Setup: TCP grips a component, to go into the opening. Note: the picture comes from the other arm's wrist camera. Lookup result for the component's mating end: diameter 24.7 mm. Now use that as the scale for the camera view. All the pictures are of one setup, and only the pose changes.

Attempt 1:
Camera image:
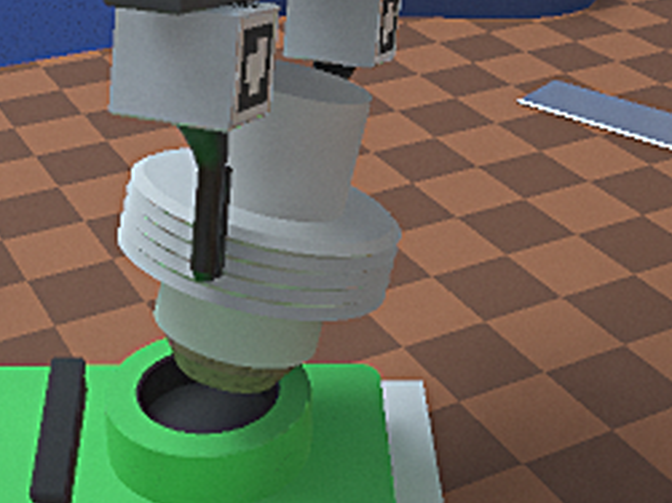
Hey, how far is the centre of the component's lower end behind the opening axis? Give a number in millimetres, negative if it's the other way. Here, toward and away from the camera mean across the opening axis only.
-2
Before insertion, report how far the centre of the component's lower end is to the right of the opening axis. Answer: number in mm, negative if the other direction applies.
3
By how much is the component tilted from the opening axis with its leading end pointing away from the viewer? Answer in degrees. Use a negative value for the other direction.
-10

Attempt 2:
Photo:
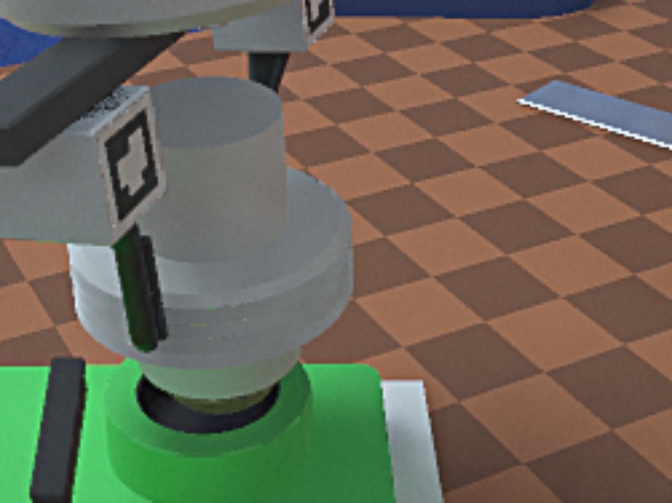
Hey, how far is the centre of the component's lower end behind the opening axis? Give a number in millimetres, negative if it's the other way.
-1
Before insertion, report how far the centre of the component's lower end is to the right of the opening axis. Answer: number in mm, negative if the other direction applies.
3
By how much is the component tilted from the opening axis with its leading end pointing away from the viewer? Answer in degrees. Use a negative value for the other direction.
2

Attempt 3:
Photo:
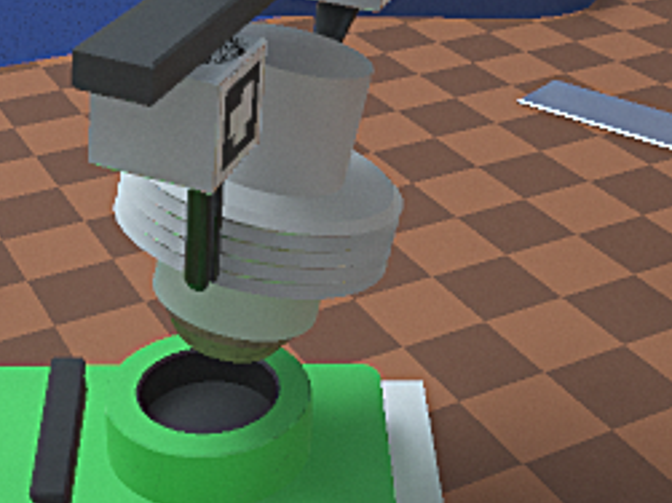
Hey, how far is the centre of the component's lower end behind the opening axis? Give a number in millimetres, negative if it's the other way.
-1
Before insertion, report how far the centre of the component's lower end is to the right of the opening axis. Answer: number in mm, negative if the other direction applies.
4
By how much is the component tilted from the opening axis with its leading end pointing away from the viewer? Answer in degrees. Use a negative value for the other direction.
-4

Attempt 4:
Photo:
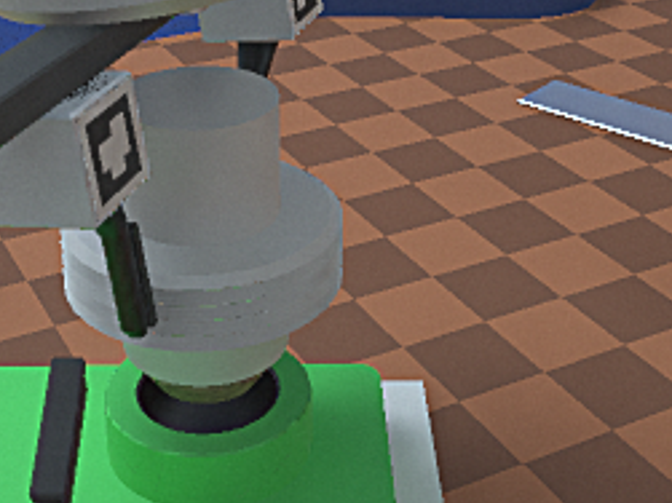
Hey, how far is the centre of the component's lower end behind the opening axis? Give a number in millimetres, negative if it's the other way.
0
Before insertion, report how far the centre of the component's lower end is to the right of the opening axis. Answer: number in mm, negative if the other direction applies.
0
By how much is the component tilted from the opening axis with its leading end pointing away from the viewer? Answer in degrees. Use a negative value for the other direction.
0

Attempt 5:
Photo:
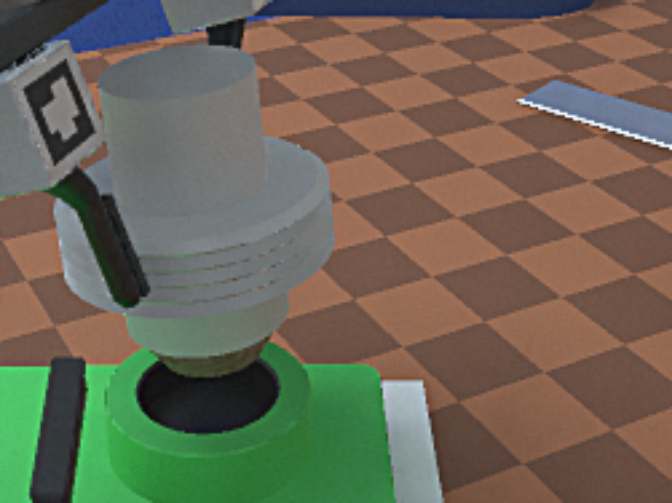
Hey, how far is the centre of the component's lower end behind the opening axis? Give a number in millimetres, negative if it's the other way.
4
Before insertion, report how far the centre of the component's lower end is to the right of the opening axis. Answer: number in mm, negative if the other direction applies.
1
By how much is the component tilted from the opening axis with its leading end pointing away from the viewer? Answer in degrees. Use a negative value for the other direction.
-3

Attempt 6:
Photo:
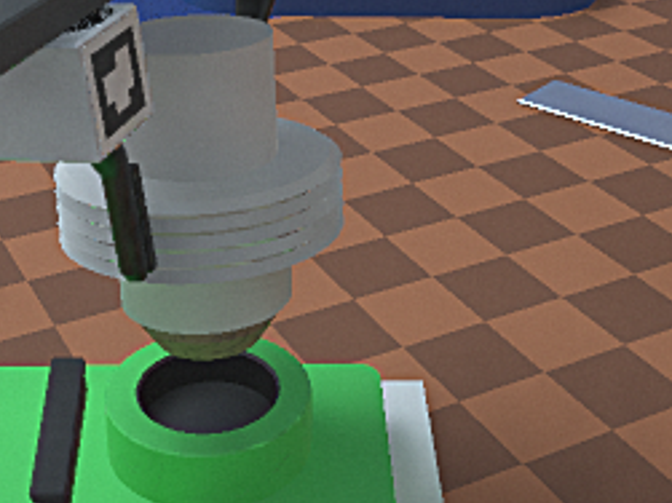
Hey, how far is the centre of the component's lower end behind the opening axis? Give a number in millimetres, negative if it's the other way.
-4
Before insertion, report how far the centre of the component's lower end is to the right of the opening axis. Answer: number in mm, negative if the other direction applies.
1
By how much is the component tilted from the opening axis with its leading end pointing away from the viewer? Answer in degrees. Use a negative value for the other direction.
-7

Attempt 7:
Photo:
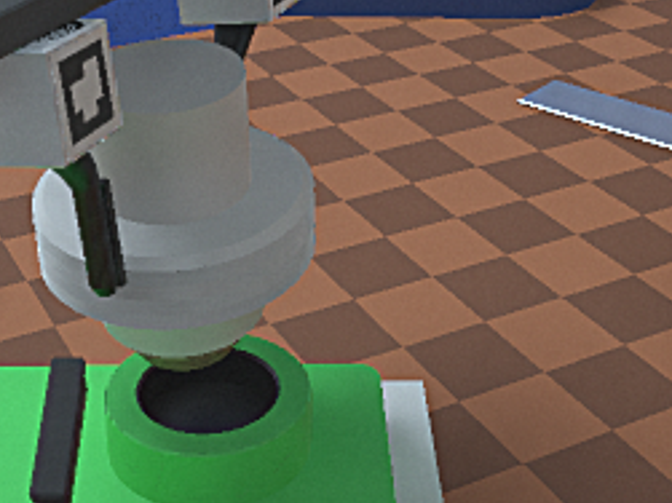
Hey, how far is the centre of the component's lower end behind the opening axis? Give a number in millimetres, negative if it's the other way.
5
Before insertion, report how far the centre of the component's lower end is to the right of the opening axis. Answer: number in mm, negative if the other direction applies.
-4
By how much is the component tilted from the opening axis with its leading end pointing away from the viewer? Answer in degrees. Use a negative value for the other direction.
5
